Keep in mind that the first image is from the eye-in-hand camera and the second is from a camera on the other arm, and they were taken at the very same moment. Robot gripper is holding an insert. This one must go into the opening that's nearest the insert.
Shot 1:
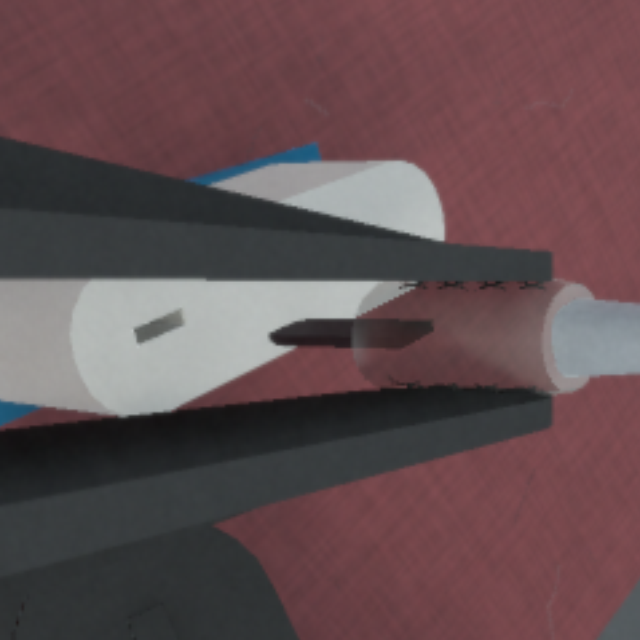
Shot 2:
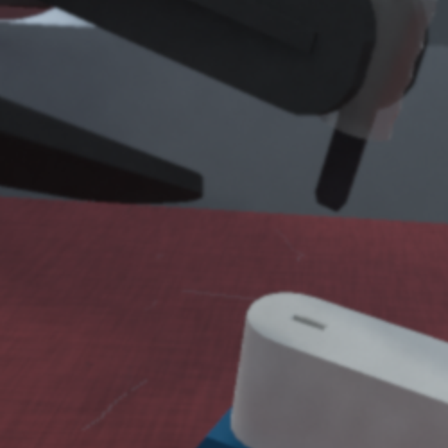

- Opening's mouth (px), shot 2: [308, 321]
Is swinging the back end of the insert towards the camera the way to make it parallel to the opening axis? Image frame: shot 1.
Yes
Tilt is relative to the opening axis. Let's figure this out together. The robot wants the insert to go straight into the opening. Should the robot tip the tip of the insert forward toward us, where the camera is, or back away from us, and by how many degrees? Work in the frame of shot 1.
Back away from us, 6 degrees.
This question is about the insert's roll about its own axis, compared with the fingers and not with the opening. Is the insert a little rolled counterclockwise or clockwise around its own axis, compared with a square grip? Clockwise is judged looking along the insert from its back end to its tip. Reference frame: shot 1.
Counterclockwise
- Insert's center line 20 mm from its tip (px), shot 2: [365, 88]
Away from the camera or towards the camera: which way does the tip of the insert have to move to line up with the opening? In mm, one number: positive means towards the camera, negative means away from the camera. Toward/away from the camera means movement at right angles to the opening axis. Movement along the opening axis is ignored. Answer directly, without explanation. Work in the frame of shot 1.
-1.3
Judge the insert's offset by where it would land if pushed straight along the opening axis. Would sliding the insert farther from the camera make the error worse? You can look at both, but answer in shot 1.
No
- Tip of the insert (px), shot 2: [327, 207]
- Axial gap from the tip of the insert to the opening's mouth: 21.1 mm
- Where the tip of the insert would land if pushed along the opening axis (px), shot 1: [151, 322]
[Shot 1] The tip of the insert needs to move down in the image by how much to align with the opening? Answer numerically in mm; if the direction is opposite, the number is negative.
0.4
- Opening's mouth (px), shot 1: [161, 327]
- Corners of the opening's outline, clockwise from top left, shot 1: [135, 329], [181, 309], [186, 324], [140, 345]
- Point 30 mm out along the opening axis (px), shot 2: [341, 157]
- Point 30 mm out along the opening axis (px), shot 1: [351, 340]
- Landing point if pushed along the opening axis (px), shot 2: [305, 317]
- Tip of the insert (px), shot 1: [281, 331]
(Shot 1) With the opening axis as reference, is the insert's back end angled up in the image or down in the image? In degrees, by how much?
2° up
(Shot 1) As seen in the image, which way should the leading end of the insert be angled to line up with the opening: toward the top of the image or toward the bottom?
top
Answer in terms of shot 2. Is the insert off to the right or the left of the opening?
It's off to the left.
